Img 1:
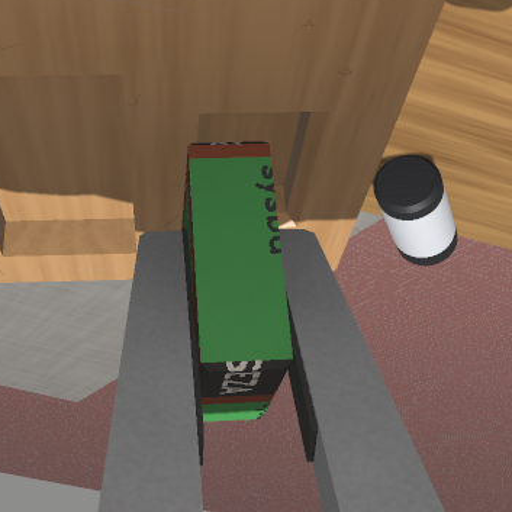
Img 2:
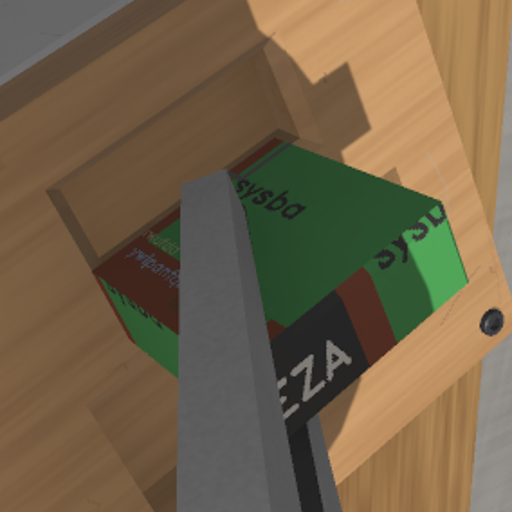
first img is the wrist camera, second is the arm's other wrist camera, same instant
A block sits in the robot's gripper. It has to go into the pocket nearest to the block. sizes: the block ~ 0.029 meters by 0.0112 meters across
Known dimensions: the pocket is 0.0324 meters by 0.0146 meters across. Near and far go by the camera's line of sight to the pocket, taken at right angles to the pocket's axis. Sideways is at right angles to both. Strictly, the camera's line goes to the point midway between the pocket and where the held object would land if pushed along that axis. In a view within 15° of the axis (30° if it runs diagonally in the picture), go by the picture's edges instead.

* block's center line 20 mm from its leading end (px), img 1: (230, 313)
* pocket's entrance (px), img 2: (194, 165)
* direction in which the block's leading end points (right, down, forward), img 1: [-0.06, -0.87, 0.48]
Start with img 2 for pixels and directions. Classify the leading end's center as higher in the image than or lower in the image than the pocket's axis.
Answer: lower
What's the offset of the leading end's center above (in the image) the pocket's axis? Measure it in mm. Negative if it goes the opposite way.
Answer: -7
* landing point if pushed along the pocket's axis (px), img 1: (219, 161)
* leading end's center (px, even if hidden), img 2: (199, 234)
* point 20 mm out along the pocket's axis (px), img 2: (283, 215)
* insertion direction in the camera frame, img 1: [-0.04, -0.86, 0.52]
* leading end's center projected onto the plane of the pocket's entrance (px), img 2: (181, 223)
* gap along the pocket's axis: 5 mm
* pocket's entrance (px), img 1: (253, 177)
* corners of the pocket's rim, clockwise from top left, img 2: (66, 193), (271, 51), (308, 141), (116, 282)
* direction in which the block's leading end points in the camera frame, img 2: [-0.53, -0.23, 0.82]
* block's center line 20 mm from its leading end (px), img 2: (294, 288)
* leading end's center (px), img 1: (220, 187)
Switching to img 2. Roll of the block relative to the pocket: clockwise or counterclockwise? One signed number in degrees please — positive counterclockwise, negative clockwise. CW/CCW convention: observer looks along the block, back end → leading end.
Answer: -1
